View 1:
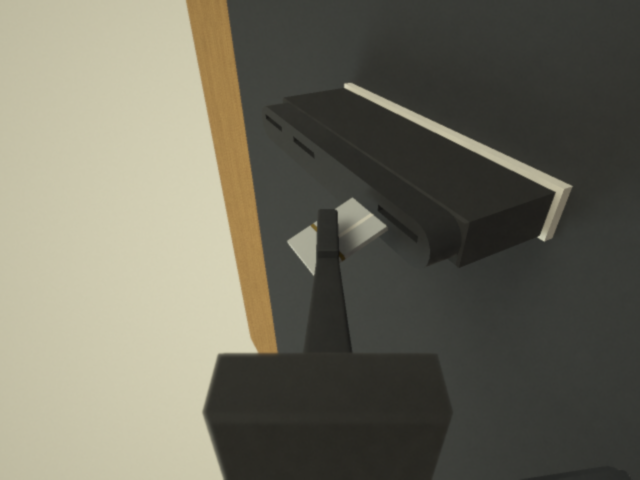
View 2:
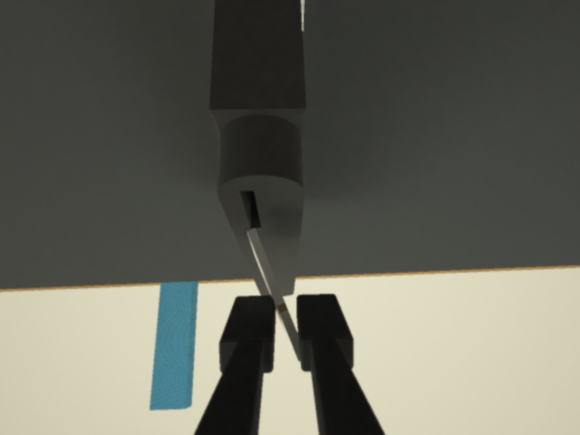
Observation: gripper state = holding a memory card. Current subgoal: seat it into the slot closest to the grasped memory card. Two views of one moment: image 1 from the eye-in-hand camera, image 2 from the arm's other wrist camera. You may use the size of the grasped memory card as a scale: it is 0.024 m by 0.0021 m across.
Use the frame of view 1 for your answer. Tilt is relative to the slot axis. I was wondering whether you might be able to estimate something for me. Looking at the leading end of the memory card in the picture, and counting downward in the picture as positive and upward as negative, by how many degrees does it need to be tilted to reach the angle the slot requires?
+16.5°

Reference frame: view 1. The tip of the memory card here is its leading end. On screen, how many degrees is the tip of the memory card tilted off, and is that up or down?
16.5°, up

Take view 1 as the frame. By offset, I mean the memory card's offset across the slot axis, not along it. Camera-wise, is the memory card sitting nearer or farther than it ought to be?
farther

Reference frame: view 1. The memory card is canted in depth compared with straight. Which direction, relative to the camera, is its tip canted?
Toward the camera

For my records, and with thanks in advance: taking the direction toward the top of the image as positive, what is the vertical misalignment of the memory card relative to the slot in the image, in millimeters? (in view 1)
+7 mm

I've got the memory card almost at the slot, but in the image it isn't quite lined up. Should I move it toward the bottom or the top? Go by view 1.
bottom
